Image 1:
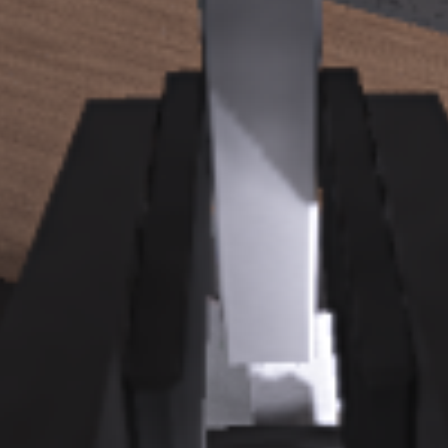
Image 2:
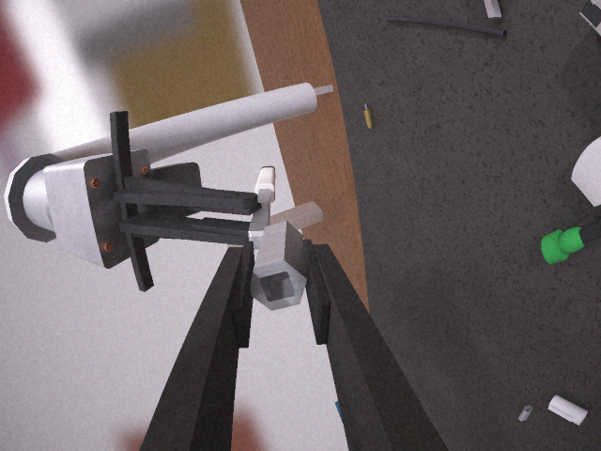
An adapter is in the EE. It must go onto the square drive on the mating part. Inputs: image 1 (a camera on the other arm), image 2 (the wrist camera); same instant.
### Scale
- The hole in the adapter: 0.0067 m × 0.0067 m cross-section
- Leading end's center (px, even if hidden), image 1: [271, 258]
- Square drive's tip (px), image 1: [268, 336]
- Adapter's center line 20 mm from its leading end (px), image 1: [276, 405]
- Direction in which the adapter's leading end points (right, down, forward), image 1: [0.02, -0.81, -0.59]
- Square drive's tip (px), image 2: [258, 241]
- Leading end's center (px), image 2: [281, 240]
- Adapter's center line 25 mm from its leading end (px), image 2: [277, 282]
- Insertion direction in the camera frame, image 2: [-0.08, -0.33, 0.94]
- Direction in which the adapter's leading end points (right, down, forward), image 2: [-0.02, -0.32, 0.95]
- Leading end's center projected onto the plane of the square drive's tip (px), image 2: [281, 240]
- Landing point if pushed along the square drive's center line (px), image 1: [271, 254]
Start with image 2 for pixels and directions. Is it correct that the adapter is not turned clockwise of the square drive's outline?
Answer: Yes
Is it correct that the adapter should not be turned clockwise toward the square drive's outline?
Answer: No
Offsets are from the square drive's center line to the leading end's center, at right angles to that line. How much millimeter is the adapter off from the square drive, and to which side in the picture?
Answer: 7.3 mm to the right
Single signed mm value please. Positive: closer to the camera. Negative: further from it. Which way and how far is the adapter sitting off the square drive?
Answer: 0.9
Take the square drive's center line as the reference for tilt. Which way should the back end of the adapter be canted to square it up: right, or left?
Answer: It should be canted right.
